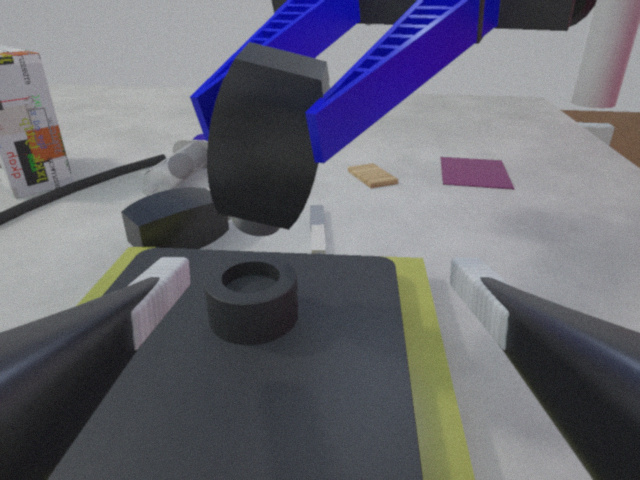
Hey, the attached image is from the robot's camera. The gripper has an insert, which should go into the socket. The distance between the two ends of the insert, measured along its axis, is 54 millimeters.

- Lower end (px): [256, 221]
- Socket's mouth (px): [250, 276]
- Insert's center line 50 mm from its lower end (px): [281, 75]
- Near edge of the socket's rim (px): [251, 292]
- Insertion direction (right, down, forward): [0.00, 0.88, 0.47]
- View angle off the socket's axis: 57.7°
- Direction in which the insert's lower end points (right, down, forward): [-0.21, 0.78, 0.59]
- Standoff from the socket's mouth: 16 mm
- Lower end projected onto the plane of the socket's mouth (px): [259, 261]

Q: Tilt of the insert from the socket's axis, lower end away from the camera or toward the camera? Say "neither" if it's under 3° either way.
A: Away

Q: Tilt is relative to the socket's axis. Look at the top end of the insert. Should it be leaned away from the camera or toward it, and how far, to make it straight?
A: Away from the camera, 10.6 degrees

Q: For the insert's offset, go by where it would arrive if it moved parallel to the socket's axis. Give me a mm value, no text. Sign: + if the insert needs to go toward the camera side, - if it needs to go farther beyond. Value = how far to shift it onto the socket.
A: 9

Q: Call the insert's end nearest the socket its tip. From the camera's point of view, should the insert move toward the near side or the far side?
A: Toward the near side.

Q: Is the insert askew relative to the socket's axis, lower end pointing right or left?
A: Left

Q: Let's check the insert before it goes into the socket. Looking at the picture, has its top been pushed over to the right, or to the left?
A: Right

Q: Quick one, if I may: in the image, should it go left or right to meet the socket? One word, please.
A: left

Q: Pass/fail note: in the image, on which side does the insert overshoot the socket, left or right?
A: Right
